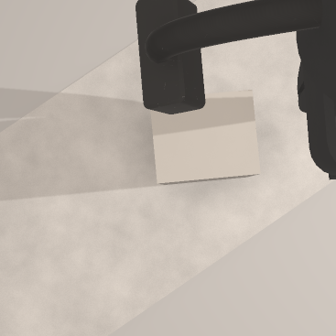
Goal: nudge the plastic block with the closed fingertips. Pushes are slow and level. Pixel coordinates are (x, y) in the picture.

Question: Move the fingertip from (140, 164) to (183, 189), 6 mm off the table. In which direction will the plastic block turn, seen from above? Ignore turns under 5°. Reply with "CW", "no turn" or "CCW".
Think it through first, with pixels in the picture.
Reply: In the picture, it goes mostly right.
The center of mass is at (203, 142).
The push's line passes below the center of mass.
Pushing right, below the center of mass, turns it counterclockwise.
Answer: CCW
